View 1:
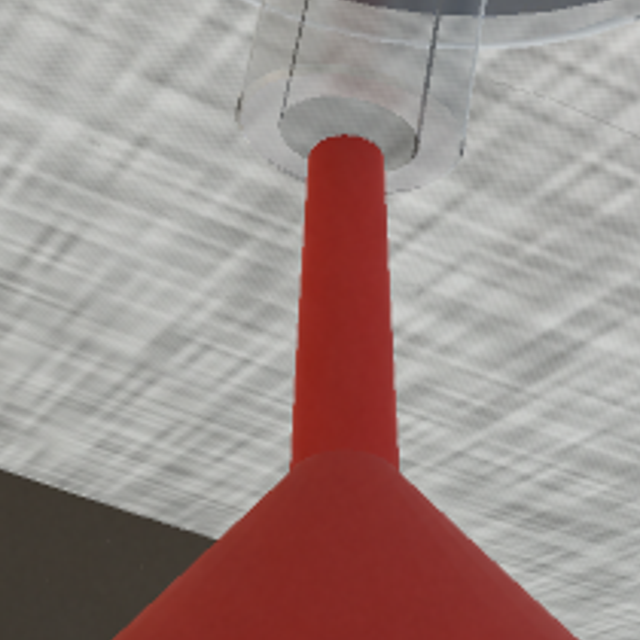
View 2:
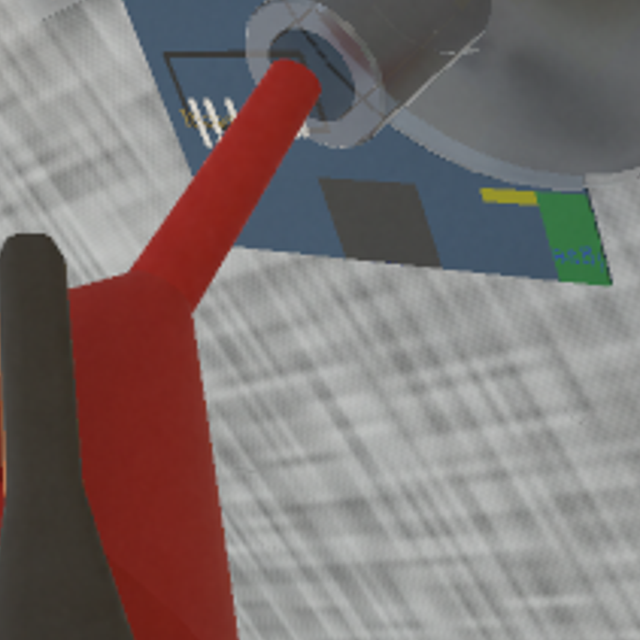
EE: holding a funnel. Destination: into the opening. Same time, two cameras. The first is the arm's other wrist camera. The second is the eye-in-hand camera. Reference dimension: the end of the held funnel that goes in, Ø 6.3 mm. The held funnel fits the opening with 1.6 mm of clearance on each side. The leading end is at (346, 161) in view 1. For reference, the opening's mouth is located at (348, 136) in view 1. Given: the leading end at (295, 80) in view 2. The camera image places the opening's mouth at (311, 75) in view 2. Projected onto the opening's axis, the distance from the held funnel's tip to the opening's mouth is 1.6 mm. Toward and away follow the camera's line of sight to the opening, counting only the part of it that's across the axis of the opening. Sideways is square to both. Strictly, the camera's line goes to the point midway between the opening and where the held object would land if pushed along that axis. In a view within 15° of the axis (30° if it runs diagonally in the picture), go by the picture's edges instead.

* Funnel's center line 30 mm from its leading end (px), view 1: (345, 556)
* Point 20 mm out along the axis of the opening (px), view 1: (298, 414)
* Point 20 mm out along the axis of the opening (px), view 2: (169, 194)
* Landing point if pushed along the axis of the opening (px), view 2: (305, 71)
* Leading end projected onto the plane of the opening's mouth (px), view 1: (349, 141)

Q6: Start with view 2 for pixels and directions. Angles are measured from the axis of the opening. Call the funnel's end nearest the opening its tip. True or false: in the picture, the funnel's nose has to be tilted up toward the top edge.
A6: False

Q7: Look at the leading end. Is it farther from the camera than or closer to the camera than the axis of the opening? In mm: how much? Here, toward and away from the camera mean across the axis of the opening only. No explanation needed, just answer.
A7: Farther, 0.3 mm

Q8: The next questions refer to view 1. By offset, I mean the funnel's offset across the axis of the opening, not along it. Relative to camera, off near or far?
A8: Far

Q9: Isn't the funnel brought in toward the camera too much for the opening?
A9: No
